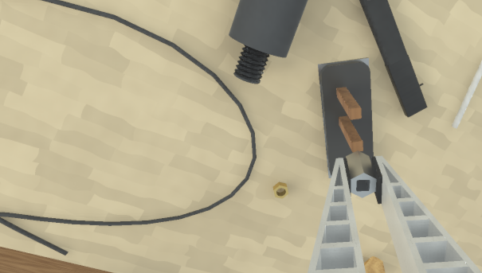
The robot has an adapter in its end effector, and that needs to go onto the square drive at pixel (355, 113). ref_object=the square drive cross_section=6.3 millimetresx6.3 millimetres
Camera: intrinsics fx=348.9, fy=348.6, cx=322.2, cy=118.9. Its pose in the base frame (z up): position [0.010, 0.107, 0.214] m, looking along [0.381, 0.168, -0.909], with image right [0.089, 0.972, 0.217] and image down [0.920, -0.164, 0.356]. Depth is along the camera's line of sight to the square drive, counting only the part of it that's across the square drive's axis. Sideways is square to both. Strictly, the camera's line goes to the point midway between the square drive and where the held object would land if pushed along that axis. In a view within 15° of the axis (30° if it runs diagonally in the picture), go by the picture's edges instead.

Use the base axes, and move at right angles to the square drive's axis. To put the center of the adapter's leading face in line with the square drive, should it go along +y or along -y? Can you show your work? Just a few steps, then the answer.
Move right ≈ 12.2 mm, along [-0.39, 0.92, 0.07]
Move farther from the camera ≈ -26.2 mm, along [0.92, 0.39, 0.03]
y: 12.2 × 0.92 + -26.2 × 0.39 = 1.0 mm
Answer: +y

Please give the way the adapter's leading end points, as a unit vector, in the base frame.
[-0.03, 0.18, -0.98]

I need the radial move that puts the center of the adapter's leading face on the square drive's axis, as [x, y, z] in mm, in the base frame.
[-28.9, 1.0, 0.1]

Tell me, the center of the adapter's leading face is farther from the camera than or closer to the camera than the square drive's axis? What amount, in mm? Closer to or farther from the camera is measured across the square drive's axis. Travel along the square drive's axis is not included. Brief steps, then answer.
Leading end at (356, 161), square drive at (355, 113)
Gap along the axis ≈ 1.0 mm
Pushed straight on, it lands at (356, 161)
Its miss has a component of 41.9 px farther from the camera
Scale that way ≈ 1.6 px/mm
Offset = 41.9 / 1.6 = 26.2 mm
Answer: Farther, 26.2 mm
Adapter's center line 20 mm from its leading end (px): (362, 181)
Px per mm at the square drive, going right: 1.9
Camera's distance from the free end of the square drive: 18.8 cm
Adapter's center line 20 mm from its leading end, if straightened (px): (366, 180)
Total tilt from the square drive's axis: 6°
